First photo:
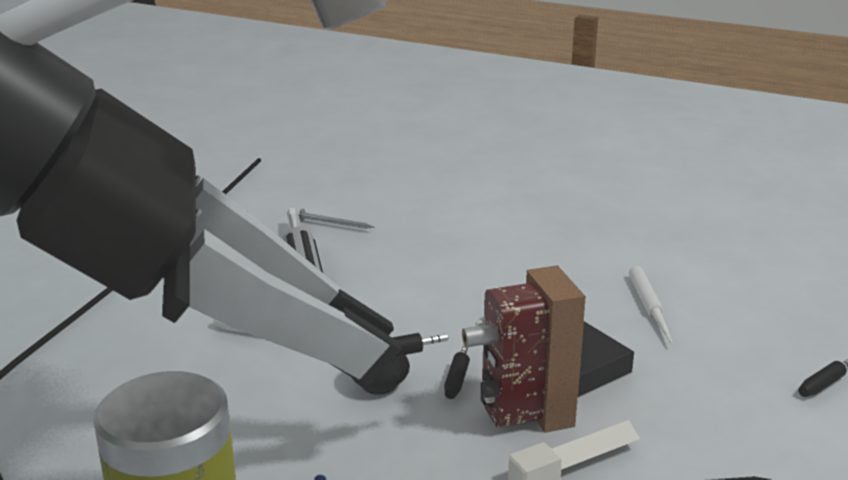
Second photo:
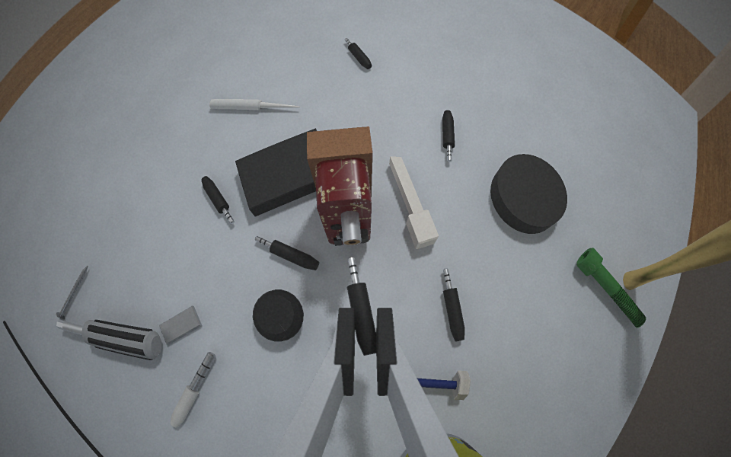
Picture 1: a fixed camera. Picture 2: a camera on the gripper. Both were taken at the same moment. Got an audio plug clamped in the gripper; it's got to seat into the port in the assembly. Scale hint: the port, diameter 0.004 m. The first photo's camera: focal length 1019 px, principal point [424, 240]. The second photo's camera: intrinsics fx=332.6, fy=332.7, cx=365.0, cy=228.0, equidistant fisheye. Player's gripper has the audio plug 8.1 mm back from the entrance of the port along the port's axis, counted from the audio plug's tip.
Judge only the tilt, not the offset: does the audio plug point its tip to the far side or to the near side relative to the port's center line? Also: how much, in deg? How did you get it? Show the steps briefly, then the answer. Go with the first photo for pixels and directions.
If it were straight, the audio plug would be seen about 74° from end-on
It's seen about 68° from end-on
Its rear end leans 74 - 68 = 6° to the near side, so its tip points to the far side
Answer: Far side, 6°
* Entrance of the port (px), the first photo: [464, 337]
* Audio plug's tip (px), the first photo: [447, 337]
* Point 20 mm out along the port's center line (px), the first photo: [423, 344]
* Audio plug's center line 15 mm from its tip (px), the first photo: [417, 342]
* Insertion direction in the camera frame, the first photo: [0.96, -0.13, 0.26]
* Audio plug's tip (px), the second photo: [351, 257]
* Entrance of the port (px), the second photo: [352, 242]
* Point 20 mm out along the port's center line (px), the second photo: [355, 281]
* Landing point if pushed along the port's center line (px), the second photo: [349, 241]
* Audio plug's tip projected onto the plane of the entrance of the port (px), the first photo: [463, 334]
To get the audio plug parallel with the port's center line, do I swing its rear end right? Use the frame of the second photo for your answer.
No
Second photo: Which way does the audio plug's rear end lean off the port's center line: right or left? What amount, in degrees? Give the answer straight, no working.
Right, 6°
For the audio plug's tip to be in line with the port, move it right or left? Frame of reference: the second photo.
Right
